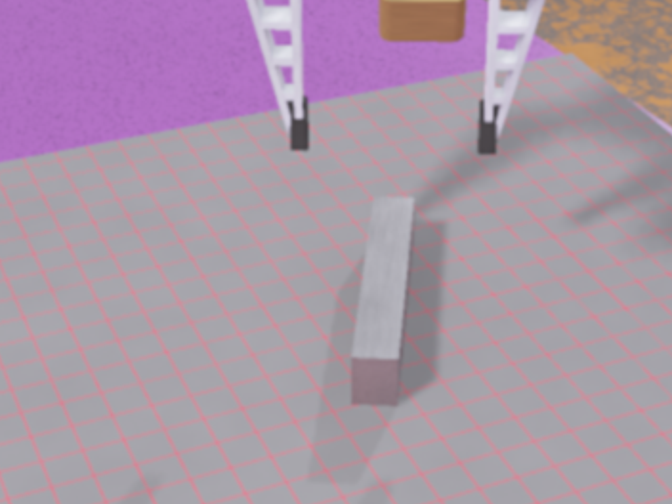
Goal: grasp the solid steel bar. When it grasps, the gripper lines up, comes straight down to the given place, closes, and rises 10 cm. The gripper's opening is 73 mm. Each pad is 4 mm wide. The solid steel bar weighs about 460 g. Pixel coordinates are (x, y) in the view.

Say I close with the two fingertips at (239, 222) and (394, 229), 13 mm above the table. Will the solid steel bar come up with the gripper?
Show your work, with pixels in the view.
Way in: a finger hits the solid steel bar at (410, 206).
Answer: No
